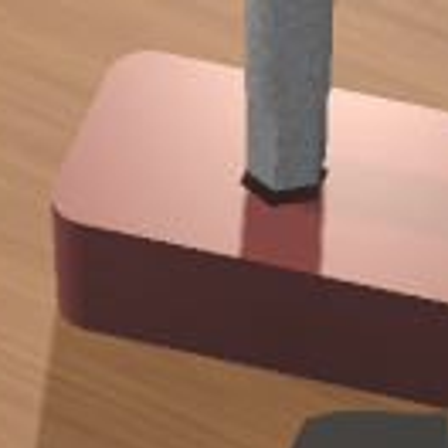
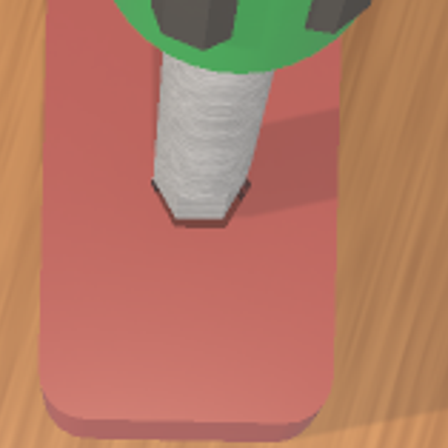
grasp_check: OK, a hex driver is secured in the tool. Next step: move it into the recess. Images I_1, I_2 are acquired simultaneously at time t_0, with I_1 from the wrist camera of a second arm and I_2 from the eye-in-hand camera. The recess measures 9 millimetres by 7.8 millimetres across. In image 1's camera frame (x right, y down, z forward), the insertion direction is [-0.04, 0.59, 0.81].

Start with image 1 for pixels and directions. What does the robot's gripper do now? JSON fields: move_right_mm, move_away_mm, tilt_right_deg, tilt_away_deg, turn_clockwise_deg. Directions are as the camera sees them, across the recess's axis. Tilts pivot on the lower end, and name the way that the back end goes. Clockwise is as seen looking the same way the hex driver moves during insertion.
{"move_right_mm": -0.1, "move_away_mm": -0.2, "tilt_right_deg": 0, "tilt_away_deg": 0, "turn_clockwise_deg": 1}
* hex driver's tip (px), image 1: (285, 167)
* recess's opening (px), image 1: (284, 176)
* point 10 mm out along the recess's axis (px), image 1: (285, 97)
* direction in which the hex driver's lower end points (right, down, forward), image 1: [-0.04, 0.59, 0.81]
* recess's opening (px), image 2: (201, 184)
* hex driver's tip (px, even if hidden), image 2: (199, 180)
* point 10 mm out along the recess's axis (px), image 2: (205, 156)
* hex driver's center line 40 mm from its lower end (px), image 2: (220, 48)
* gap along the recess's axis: 1.1 mm
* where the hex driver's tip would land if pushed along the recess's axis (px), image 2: (198, 183)
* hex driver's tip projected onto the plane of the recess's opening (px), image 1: (285, 175)
